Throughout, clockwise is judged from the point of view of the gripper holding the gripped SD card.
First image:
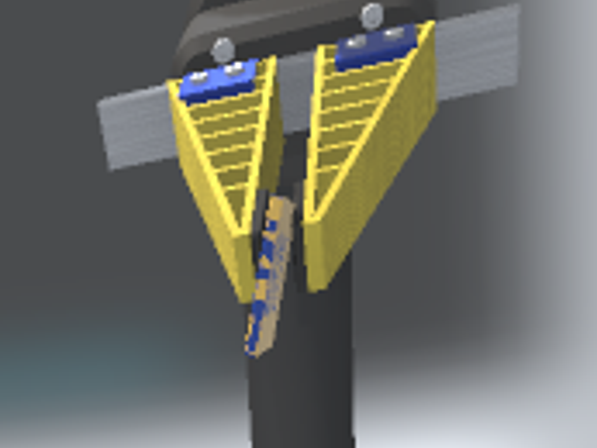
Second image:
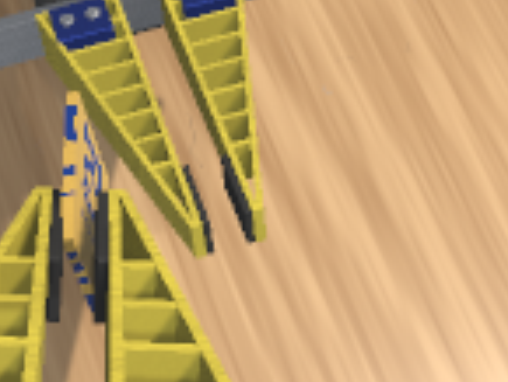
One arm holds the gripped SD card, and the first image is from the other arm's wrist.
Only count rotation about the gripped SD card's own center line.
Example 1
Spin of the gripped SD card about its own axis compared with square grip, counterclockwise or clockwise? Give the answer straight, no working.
counterclockwise
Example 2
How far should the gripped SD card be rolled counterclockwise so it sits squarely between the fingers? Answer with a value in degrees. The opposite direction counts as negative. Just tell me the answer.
-15.3
